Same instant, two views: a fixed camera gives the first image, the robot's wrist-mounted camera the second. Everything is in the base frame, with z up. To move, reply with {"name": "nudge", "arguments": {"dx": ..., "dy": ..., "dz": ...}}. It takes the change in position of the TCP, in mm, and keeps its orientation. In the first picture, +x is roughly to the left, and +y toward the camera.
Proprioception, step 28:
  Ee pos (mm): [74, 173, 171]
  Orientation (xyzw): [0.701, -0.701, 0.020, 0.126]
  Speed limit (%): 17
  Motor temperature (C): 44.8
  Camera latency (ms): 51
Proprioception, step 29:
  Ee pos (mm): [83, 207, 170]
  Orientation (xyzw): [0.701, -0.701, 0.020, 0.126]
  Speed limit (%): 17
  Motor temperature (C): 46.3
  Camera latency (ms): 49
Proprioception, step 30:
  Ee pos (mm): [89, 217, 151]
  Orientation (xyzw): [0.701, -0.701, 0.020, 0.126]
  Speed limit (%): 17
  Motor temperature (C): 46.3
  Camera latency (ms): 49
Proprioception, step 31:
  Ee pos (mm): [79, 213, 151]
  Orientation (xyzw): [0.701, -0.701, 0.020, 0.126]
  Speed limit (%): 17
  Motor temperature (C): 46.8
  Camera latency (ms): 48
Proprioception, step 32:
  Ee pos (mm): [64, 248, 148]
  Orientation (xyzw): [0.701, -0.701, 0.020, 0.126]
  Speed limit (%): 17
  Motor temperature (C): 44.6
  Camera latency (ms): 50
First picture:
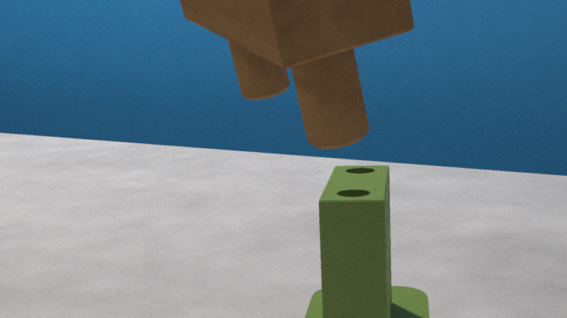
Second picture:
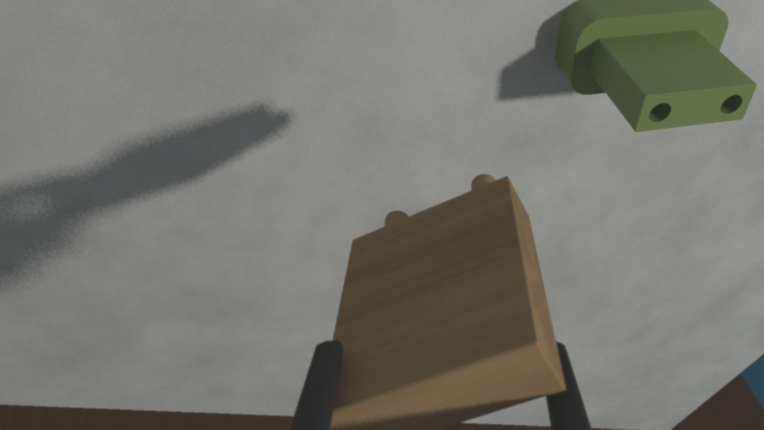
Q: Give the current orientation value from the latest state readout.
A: [0.701, -0.701, 0.020, 0.126]
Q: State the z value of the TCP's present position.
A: 148
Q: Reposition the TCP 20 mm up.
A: {"name": "nudge", "arguments": {"dx": 0, "dy": 0, "dz": 20}}
